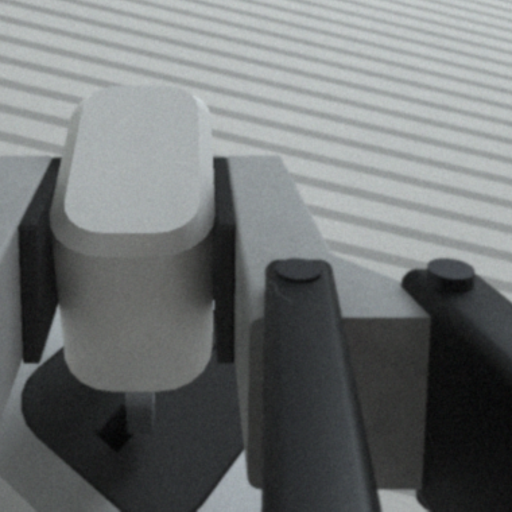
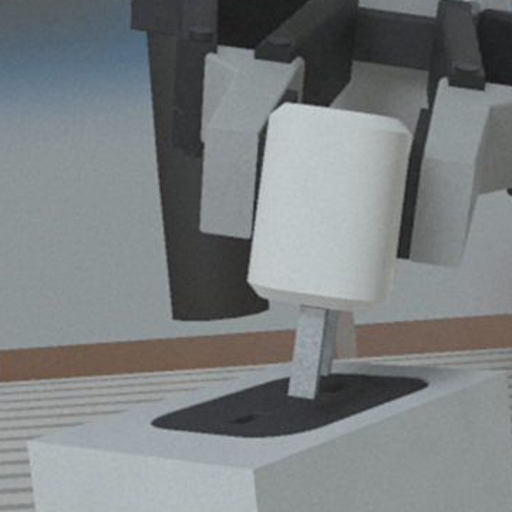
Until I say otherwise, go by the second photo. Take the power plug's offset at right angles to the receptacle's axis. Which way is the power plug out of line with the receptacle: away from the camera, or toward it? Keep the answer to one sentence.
It is out of line toward the camera.
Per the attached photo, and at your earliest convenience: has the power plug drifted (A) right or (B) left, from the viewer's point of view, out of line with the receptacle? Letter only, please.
A
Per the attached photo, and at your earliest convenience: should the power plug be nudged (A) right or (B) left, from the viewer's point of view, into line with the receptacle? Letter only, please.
B
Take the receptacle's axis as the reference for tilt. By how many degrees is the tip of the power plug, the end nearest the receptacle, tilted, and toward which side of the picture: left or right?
13° to the left
